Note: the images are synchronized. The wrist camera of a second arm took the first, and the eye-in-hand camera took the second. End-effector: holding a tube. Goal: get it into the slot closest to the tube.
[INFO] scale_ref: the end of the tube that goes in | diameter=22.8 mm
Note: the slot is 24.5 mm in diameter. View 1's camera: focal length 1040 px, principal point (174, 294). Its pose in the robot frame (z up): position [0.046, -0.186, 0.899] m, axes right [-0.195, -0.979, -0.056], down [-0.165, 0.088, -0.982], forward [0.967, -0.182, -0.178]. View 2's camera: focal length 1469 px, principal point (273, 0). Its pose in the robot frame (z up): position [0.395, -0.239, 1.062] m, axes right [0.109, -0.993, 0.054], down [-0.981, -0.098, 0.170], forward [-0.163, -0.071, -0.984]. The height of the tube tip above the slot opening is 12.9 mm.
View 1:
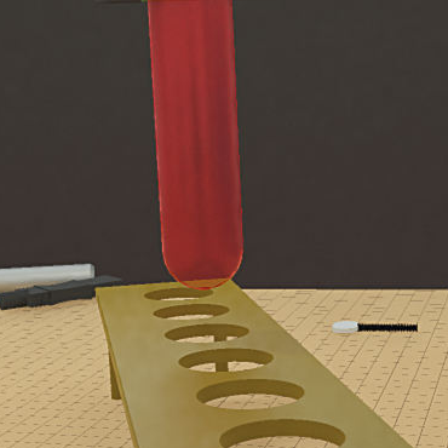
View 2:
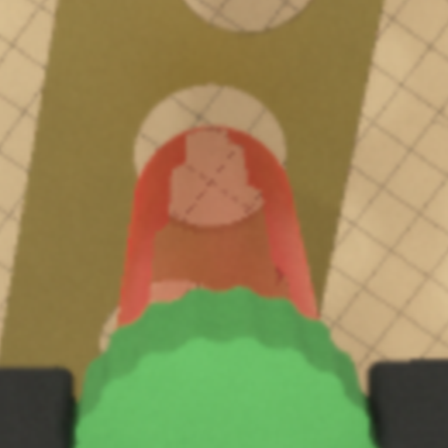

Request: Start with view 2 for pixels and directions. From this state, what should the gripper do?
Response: It's lined up and straight, so push it straight in.
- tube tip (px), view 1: (204, 288)
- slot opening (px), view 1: (206, 332)
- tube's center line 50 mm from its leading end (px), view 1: (195, 110)
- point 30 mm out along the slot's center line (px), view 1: (201, 229)
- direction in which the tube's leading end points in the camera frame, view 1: [0.06, 0.98, 0.18]
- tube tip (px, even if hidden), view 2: (212, 182)
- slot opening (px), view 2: (210, 159)
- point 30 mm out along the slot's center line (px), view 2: (213, 219)
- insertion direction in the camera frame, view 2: [-0.05, -0.17, 0.98]
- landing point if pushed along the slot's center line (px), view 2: (211, 158)
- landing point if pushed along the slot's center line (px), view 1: (206, 332)
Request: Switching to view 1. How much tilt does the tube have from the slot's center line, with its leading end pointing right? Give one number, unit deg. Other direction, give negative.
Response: 0
